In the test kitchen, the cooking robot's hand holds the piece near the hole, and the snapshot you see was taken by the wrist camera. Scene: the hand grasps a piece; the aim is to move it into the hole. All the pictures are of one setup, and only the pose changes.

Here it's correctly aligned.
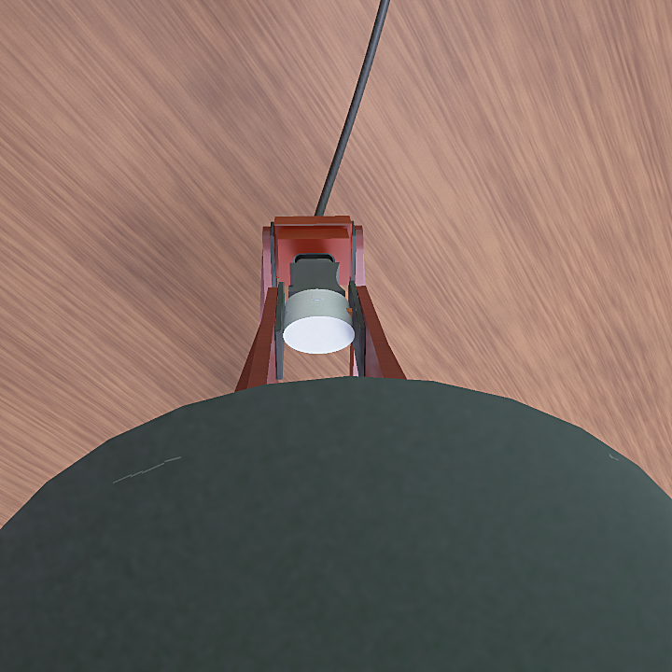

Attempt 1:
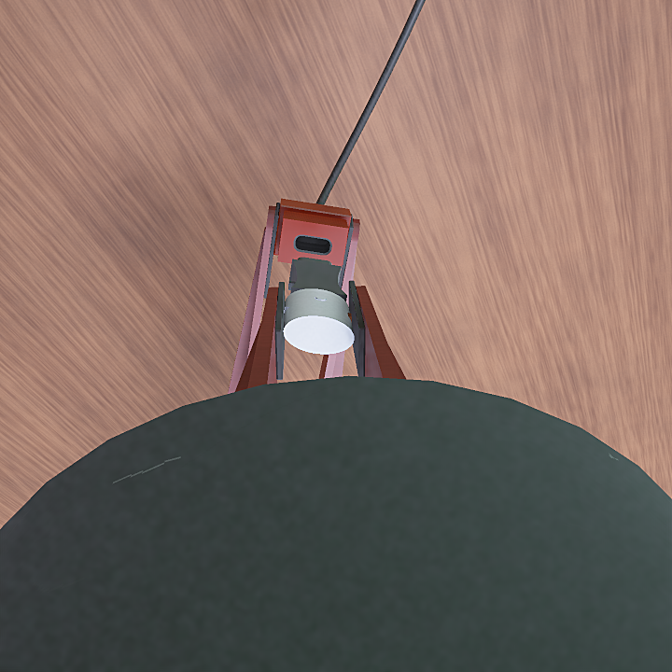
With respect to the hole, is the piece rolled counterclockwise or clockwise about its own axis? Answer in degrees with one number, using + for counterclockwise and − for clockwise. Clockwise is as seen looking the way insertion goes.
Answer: 0.0
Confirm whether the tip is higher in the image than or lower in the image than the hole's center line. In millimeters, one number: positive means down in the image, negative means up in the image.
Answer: 0
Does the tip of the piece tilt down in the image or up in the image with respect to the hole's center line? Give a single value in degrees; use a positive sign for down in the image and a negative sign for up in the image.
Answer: -0.1
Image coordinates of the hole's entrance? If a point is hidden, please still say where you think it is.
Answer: (312, 245)
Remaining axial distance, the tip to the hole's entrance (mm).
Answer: Unclear from nearly end-on: roughly 4 to 28 mm. A look from the side would settle it.

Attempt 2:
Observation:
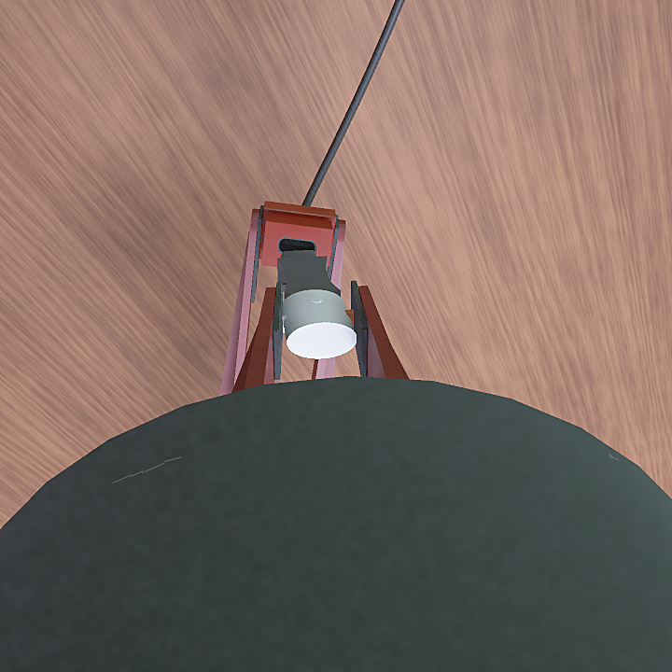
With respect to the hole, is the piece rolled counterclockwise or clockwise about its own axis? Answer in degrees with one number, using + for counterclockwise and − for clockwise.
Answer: 8.0
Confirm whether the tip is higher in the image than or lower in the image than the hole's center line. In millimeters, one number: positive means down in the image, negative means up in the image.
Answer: -2
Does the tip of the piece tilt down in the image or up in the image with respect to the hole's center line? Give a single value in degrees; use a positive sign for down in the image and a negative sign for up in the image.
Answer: -4.3
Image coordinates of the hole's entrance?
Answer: (296, 247)
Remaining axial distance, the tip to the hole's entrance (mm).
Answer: Unclear from nearly end-on: roughly 0 to 23 mm. A look from the side would settle it.

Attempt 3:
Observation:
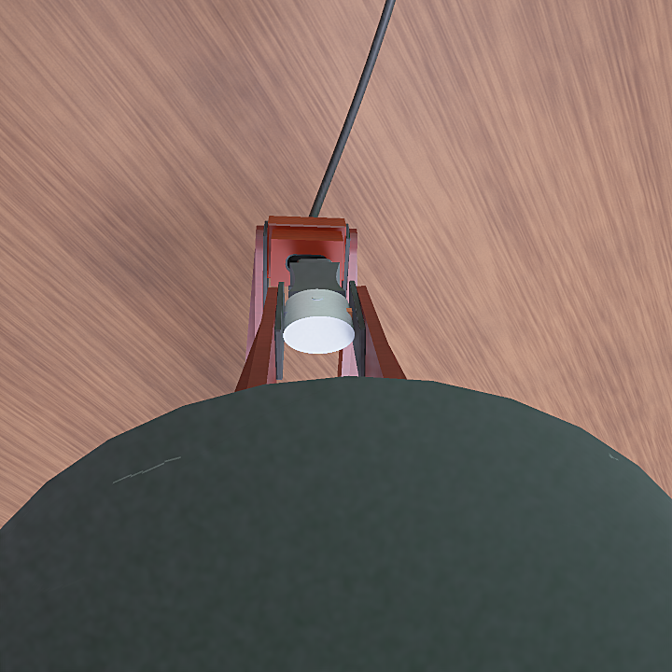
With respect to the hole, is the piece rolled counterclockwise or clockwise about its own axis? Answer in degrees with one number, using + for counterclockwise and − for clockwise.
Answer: 2.7
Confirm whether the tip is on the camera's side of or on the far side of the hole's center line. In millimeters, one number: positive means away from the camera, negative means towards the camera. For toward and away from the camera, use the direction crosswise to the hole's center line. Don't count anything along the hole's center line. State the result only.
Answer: 0
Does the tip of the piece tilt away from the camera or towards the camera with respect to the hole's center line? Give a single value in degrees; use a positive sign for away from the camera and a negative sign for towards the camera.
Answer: 0.0
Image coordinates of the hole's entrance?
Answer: (306, 264)
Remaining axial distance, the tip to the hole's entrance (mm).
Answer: 0 mm
